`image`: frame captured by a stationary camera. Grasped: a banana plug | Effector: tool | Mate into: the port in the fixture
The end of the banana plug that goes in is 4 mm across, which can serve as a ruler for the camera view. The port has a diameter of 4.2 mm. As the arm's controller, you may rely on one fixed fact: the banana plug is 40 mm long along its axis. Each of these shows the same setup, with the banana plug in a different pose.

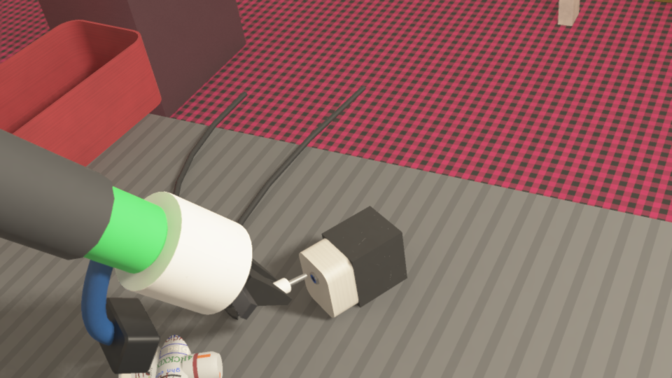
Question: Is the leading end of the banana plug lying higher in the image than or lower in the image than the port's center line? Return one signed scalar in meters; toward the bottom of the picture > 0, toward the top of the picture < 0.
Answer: -0.0047

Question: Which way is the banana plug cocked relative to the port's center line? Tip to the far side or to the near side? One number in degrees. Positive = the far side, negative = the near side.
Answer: 15.5
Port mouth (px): [313, 278]
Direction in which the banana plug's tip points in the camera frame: [0.74, -0.31, 0.59]

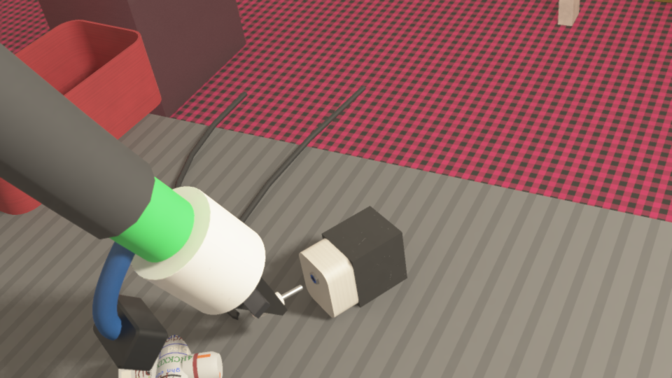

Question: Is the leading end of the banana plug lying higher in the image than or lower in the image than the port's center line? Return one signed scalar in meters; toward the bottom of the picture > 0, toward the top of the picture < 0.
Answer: 0.0007
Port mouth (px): [313, 278]
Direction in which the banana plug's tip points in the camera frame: [0.82, -0.41, 0.41]

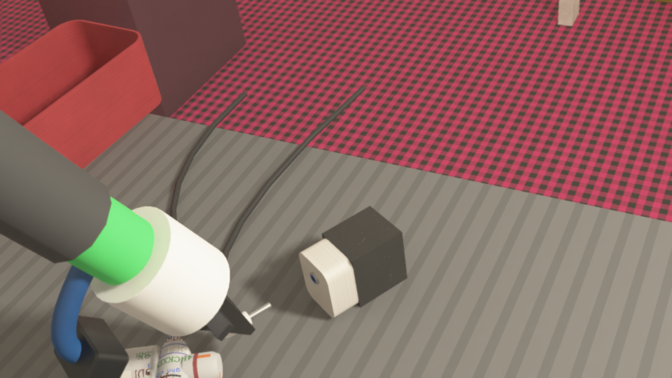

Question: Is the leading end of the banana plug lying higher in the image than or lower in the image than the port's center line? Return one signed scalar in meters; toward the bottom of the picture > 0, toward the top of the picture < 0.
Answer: 0.0000
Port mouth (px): [313, 278]
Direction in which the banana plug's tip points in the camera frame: [0.81, -0.45, 0.37]

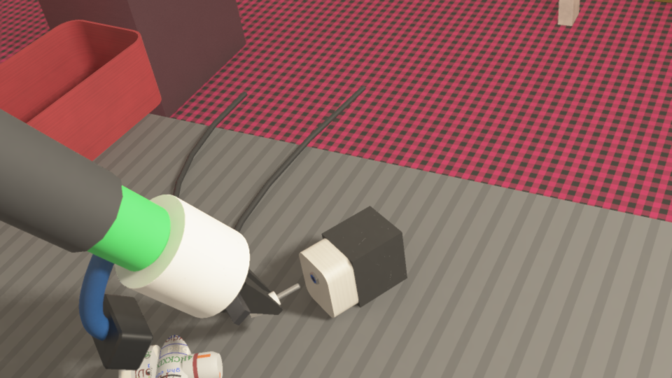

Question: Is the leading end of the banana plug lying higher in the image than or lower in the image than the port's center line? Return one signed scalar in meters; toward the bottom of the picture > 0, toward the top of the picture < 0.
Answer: -0.0012
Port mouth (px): [313, 278]
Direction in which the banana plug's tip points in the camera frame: [0.86, -0.46, 0.20]

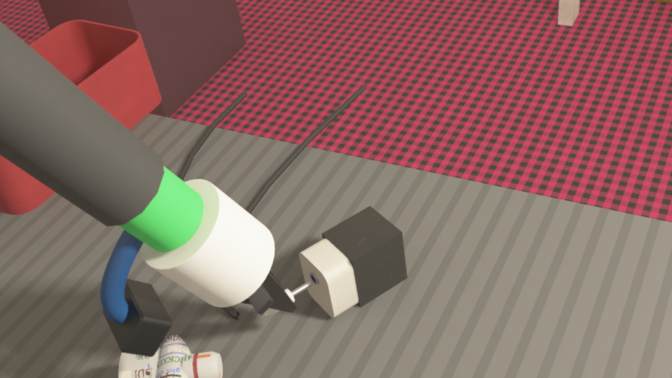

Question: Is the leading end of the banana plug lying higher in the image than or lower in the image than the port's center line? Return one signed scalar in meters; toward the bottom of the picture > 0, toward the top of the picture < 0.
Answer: 0.0016
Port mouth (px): [313, 278]
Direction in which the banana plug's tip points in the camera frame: [0.82, -0.45, 0.36]
